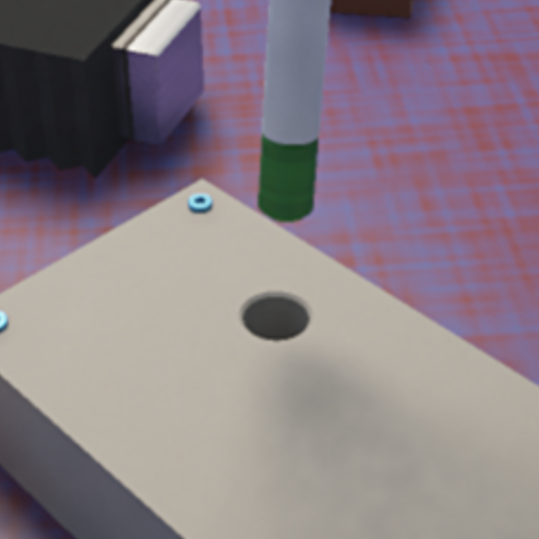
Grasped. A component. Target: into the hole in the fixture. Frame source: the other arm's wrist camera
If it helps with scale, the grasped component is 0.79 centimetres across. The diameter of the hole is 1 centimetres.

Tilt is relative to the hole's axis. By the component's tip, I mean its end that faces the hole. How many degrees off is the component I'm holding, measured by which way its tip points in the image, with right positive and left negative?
-4°
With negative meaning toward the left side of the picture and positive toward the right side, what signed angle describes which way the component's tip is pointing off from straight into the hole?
-4°
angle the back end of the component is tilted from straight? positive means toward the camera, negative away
-8°
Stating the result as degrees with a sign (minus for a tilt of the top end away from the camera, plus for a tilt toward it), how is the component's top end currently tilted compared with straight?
-8°
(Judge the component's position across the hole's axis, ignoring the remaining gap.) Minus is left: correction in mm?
-1.4 mm
